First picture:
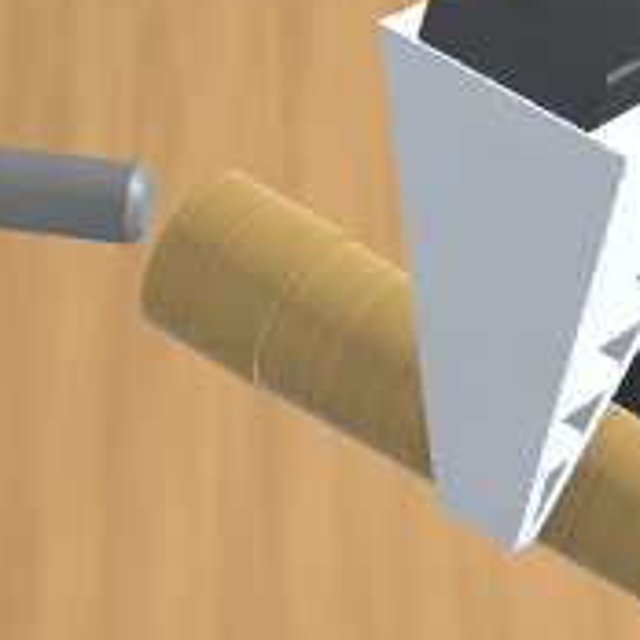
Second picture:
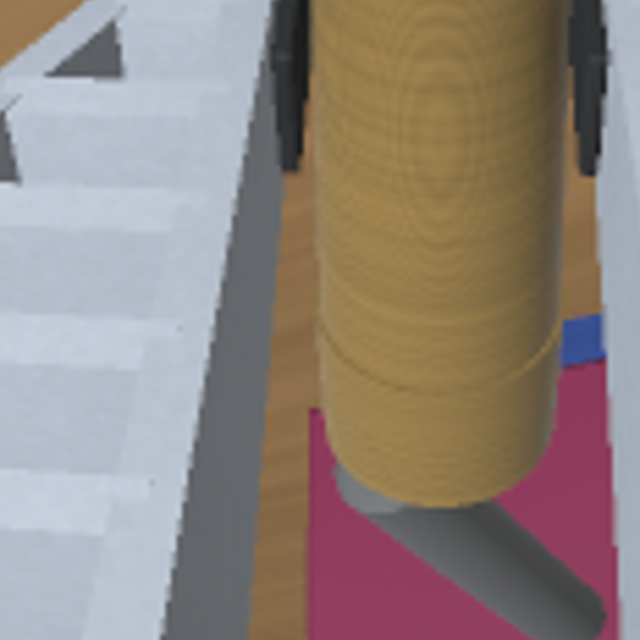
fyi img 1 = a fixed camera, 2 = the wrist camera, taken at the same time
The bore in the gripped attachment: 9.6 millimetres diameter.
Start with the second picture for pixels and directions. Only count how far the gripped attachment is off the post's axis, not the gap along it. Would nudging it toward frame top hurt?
Yes
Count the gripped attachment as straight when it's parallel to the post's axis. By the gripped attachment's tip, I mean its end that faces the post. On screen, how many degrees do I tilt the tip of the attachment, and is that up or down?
15°, up
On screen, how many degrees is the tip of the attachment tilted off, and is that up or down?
15°, down
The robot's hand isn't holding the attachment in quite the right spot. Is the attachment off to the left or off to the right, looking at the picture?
It's off to the right.
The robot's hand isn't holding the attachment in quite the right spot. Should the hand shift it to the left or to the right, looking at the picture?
It should shift it to the left.
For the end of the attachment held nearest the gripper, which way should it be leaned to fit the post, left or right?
left
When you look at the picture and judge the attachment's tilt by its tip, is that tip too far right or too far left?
The tip is too far left.
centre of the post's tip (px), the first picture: [147, 205]
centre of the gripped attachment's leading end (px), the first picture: [193, 247]
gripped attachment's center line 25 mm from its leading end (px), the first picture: [378, 356]
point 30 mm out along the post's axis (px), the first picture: [410, 237]
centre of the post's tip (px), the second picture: [377, 461]
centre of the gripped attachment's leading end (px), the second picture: [439, 414]
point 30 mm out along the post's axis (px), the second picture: [231, 334]
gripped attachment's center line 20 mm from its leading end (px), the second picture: [440, 259]
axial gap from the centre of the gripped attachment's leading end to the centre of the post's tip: 8 mm
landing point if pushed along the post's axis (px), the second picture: [468, 442]
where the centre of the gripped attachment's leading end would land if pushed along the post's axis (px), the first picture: [126, 239]
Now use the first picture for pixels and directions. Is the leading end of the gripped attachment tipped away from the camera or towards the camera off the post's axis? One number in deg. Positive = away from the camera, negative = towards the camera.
12
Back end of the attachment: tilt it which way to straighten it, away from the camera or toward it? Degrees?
Away from the camera, 12°
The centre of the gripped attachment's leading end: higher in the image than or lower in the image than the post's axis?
lower
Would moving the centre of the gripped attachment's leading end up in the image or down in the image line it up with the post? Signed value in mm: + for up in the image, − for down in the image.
4
